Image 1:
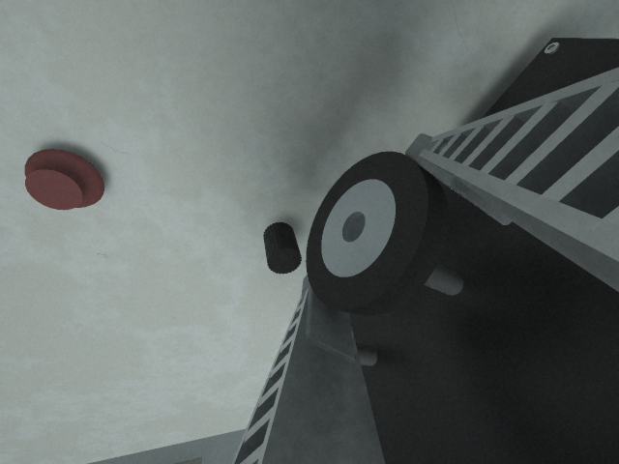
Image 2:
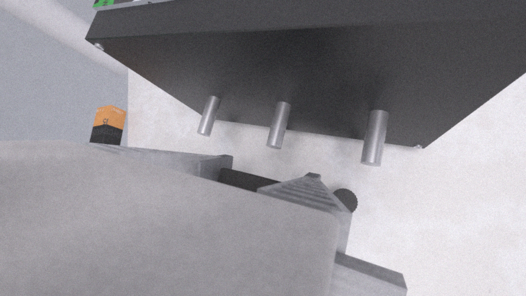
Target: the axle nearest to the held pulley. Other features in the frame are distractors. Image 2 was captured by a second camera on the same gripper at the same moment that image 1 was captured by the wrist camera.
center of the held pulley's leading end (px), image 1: (374, 236)
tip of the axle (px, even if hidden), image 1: (409, 265)
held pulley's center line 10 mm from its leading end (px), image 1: (353, 226)
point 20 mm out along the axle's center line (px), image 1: (373, 249)
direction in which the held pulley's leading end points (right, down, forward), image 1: [0.81, 0.34, 0.48]
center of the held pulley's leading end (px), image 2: (262, 178)
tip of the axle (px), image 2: (273, 147)
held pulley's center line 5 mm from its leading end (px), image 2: (260, 186)
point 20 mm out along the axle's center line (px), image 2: (265, 177)
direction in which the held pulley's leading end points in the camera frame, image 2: [0.25, -0.95, 0.17]
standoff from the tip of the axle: 21 mm
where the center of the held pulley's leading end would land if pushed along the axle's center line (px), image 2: (270, 147)
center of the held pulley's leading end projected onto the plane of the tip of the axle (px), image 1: (411, 254)

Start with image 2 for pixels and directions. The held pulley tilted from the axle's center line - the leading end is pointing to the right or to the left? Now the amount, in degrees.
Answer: 0.0 degrees

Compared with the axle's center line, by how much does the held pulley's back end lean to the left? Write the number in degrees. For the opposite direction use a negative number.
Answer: 0.0

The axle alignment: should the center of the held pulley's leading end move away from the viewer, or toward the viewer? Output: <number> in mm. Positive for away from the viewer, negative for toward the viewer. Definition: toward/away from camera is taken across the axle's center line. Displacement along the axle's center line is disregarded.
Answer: -4

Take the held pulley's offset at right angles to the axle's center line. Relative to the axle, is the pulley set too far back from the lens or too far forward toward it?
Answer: Too far back from the lens, 4 mm.

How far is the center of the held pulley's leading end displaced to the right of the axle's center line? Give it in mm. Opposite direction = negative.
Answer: -2
